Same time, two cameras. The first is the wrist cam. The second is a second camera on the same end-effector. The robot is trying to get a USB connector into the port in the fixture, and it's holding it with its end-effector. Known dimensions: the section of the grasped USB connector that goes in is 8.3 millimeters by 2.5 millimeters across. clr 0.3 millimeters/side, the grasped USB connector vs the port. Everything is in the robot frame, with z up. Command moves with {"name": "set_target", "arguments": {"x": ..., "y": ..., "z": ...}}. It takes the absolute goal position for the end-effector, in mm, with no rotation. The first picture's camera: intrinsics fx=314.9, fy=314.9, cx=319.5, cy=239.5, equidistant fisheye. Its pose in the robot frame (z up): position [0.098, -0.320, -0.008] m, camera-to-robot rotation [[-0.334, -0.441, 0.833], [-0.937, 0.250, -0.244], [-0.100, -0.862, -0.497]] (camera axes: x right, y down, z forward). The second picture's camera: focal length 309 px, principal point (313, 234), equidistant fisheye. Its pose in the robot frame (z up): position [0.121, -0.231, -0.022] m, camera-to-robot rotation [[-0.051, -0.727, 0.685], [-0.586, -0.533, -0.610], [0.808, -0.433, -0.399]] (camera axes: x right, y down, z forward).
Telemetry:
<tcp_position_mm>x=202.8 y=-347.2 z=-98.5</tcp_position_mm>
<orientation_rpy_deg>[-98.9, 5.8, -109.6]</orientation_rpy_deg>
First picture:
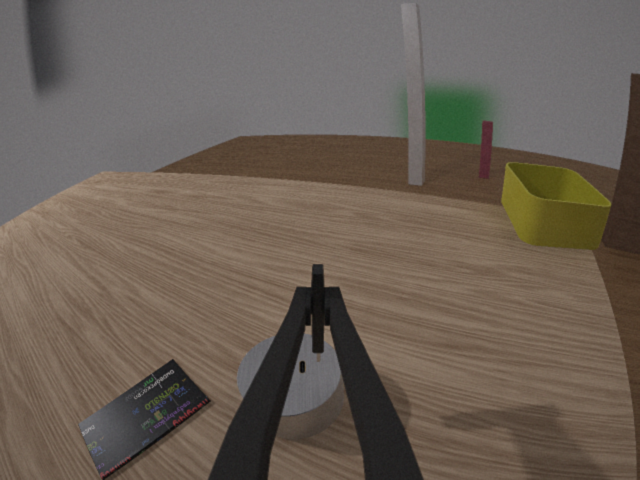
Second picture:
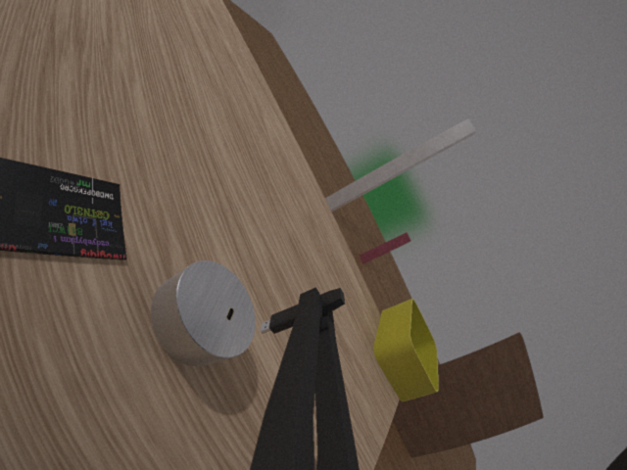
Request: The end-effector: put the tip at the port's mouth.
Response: {"name": "set_target", "arguments": {"x": 215.5, "y": -340.0, "z": -118.8}}
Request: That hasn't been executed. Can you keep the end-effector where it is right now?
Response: {"name": "set_target", "arguments": {"x": 202.8, "y": -347.2, "z": -98.5}}
